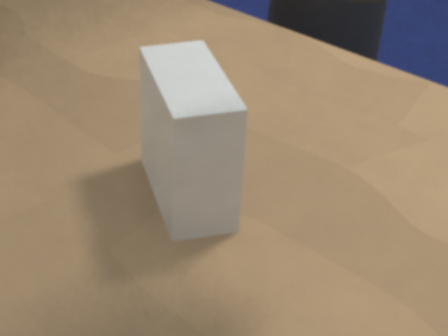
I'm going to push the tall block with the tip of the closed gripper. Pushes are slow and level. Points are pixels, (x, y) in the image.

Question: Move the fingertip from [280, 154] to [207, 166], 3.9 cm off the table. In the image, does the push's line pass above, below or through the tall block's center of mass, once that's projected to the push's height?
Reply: Below it

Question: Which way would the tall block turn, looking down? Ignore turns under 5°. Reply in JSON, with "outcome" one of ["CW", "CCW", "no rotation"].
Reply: {"outcome": "CW"}
